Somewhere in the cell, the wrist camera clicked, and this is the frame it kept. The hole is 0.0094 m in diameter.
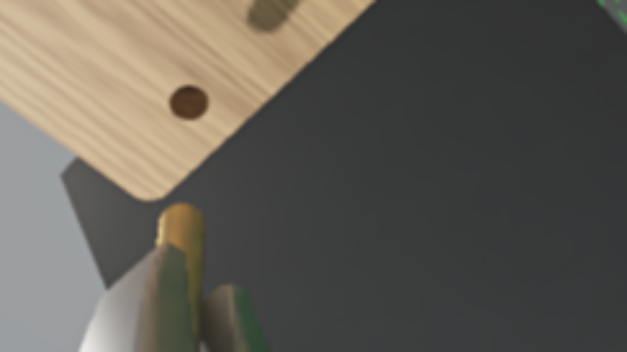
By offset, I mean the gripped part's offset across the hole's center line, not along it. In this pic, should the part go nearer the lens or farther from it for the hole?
Nearer
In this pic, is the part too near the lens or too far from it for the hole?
Too far
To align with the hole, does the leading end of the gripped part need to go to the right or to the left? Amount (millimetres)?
1.8 mm right
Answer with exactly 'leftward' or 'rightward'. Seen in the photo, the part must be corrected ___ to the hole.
rightward
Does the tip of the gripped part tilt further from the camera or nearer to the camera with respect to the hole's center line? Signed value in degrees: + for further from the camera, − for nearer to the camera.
+2
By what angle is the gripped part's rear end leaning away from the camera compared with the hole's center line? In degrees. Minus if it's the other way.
-2
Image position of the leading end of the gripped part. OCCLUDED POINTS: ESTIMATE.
(183, 220)
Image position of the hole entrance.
(189, 103)
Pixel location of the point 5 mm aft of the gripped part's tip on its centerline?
(182, 236)
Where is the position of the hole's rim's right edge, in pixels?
(209, 102)
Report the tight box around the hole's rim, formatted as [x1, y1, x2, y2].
[168, 84, 209, 120]
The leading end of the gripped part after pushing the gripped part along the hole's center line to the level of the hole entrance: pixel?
(181, 118)
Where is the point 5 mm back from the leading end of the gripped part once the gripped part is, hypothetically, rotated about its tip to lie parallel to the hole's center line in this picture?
(183, 236)
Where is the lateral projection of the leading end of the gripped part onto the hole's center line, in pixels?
(192, 204)
